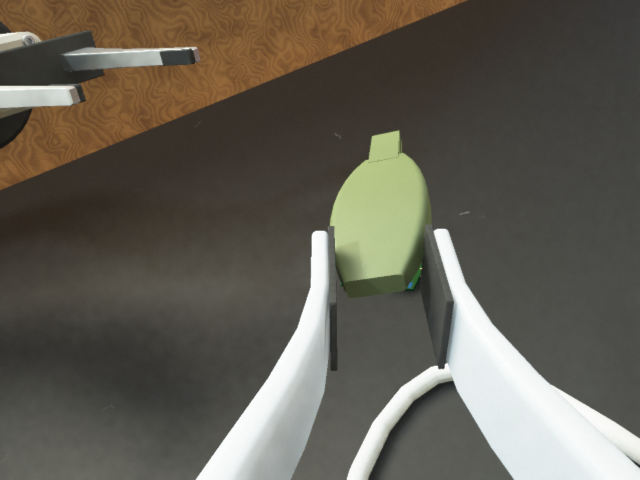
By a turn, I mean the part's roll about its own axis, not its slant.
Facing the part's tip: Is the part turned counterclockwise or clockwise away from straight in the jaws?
Clockwise
